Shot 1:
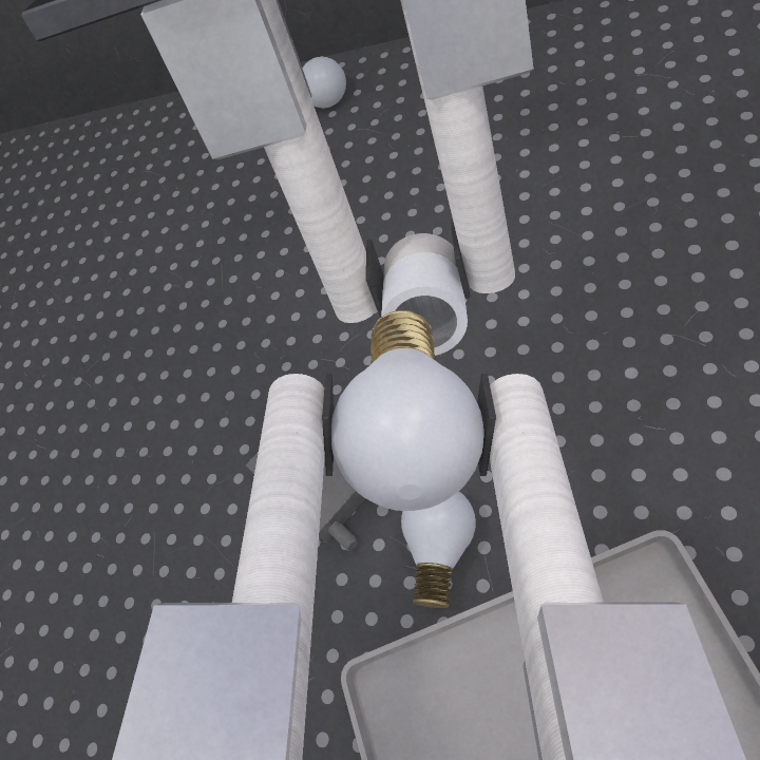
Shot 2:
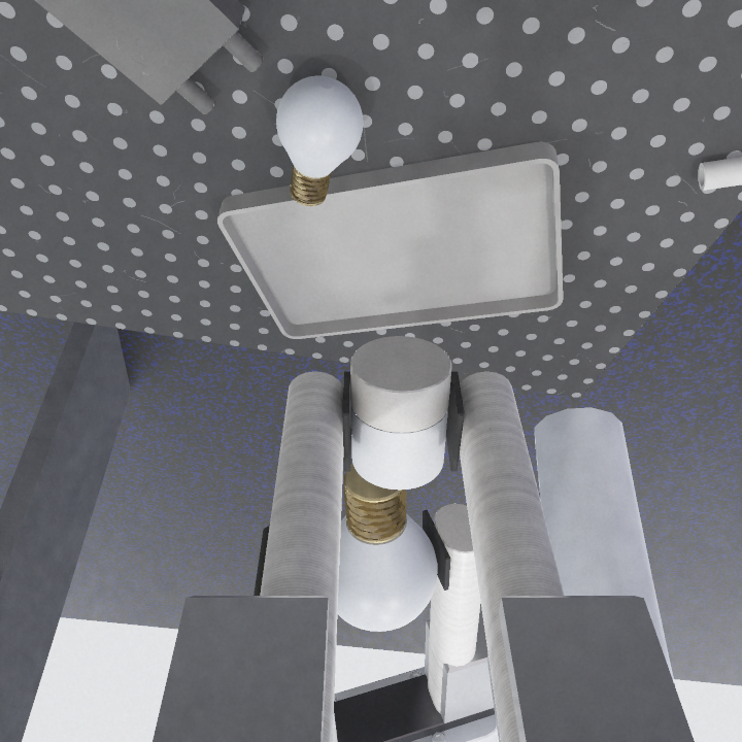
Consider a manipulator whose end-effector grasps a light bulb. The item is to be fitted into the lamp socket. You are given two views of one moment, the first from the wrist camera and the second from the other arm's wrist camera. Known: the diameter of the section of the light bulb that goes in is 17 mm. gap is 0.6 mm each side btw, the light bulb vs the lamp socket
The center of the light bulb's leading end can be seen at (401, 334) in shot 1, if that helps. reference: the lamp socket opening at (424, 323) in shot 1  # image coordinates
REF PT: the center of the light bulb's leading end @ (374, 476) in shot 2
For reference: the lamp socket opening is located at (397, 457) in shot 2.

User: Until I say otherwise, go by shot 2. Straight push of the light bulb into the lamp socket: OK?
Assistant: Not yet. Shift the light bulb 5.9 mm right and 2.0 mm farther from the camera. Then guide it straight in.
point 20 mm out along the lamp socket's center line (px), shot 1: (425, 368)
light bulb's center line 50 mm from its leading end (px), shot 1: (409, 473)
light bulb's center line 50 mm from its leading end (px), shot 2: (379, 593)
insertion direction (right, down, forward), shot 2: [0.00, -0.83, -0.56]
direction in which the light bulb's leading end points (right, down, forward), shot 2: [-0.03, -0.81, -0.58]
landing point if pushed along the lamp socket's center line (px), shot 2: (374, 461)
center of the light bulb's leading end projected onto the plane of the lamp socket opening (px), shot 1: (401, 322)
